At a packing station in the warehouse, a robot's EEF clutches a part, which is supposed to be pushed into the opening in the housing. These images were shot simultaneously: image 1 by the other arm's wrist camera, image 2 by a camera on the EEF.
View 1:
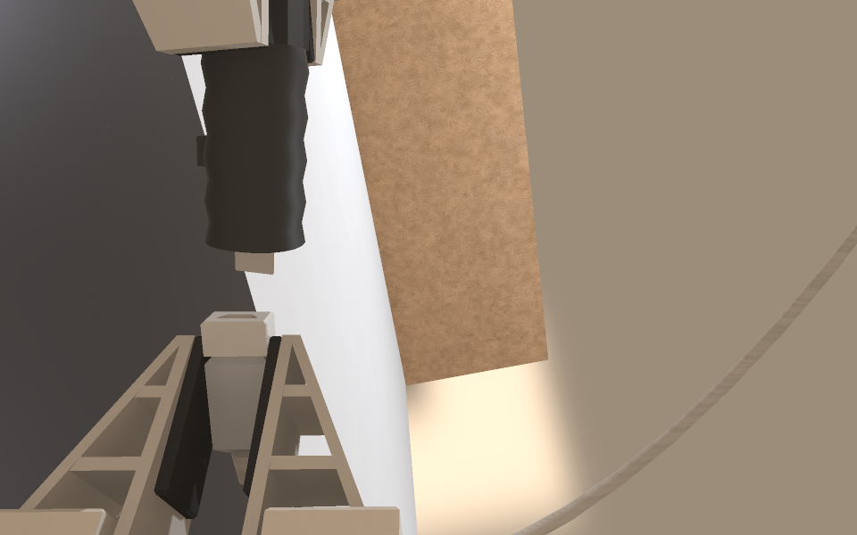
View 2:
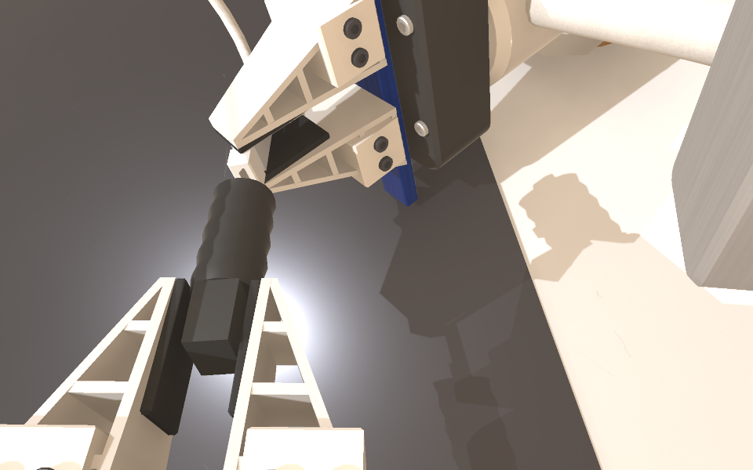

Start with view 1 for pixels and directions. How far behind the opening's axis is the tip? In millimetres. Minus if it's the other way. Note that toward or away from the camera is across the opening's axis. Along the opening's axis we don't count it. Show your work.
View 1: tip at (256, 271), opening at (238, 316)
View 2: tip at (247, 187), opening at (245, 177)
Let g be the gap along the axis, d the offset away from view 1's camera, and s the offset to the right in view 1
s ≈ 3.3 mm
In view 1 it looks 6.6 mm out along the axis: 0.95 g + 0.31 d - 0.01 s = 6.6
In view 2 it looks 0.9 mm across the axis (right is positive): -0.69 d - 0.73 s = 0.9
Solving: g = 8.5 mm, d = -4.8 mm
=> -4.8
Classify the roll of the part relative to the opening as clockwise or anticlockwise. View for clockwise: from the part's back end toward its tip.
clockwise
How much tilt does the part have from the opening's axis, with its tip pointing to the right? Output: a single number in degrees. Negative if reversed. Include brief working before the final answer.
Tip at (256, 271)
30 mm back along its center line: (256, 66)
If it were straight, that would be at (241, 65)
The difference has a component of 14.7 px to the right
At about 7.43 px/mm, that's 14.7 / 7.43 = 2.0 mm
Its back end leans asin(2.0 / 30) = 4° that way, so its tip points to the left
=> -4
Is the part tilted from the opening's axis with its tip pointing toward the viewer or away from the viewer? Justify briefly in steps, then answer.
Tip at (256, 271)
30 mm back along its center line: (256, 66)
If it were straight, that would be at (241, 65)
The difference has a component of 1.1 px toward the viewer
At about 0.65 px/mm, that's 1.1 / 0.65 = 1.7 mm
Its back end leans asin(1.7 / 30) = 3° that way, so its tip points away from the viewer
=> away
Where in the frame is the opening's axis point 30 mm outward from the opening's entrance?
(222, 127)
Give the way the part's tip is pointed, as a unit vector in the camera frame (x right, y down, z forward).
[-0.08, 0.96, 0.27]
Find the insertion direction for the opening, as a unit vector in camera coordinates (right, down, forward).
[0.00, 0.97, 0.24]
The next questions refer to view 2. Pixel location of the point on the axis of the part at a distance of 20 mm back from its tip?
(235, 250)
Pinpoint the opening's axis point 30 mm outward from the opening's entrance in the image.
(226, 274)
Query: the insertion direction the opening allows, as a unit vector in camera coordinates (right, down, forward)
[-0.02, -0.78, 0.63]
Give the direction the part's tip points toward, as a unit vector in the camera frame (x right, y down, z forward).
[-0.04, -0.72, 0.69]
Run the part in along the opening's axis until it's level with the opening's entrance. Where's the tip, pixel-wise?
(252, 163)
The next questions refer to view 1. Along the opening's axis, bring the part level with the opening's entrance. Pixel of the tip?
(260, 323)
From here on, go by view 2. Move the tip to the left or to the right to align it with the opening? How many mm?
left, 0.9 mm
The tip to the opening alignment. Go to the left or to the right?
left
